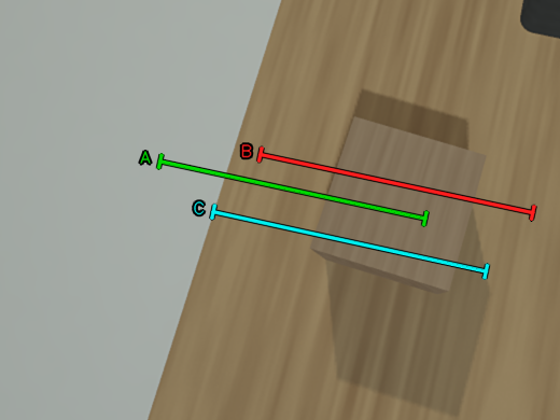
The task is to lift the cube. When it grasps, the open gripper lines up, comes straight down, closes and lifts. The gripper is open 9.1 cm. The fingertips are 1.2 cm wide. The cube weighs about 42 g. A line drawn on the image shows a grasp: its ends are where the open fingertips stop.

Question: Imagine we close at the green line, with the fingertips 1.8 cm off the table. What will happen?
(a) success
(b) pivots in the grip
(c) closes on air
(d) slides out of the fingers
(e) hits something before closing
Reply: e
